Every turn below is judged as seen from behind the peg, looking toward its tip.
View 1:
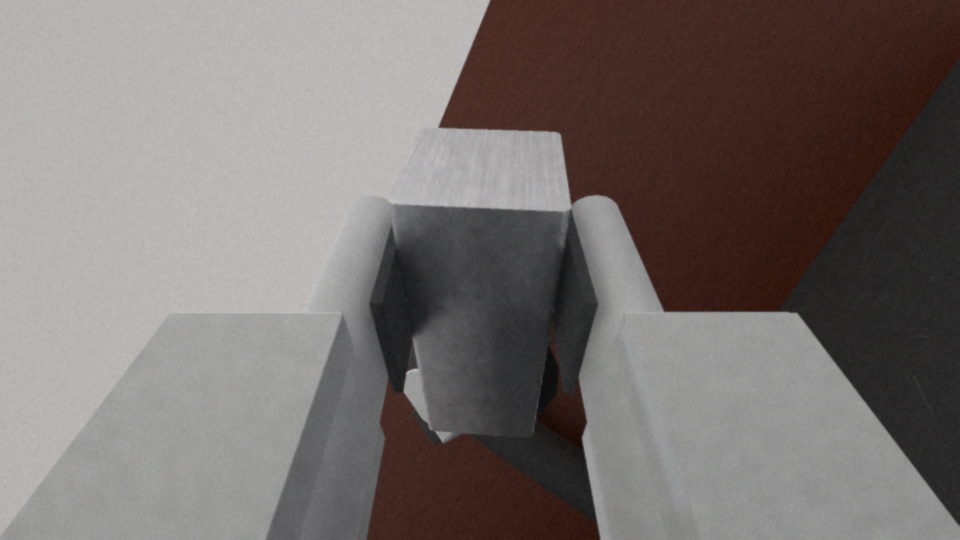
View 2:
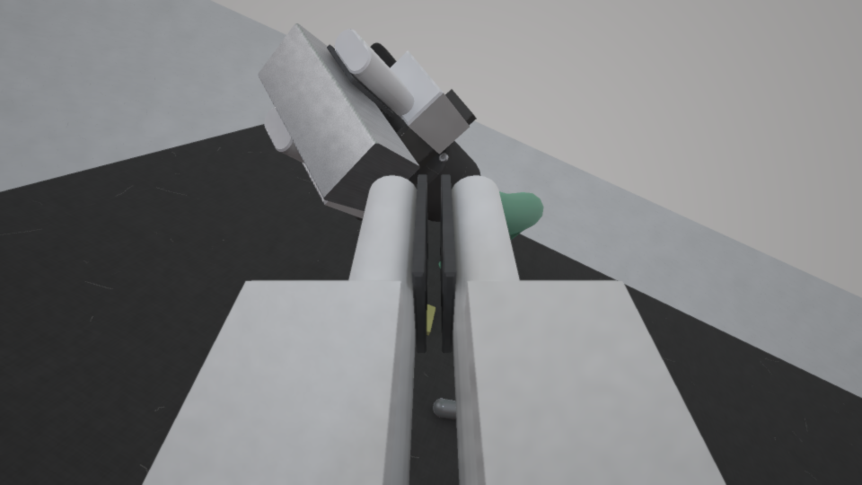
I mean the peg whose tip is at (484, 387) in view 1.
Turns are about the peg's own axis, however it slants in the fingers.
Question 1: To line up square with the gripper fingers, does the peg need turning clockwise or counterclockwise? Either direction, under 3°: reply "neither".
counterclockwise
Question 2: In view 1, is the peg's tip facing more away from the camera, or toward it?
away
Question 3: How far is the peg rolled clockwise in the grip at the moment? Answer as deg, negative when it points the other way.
4
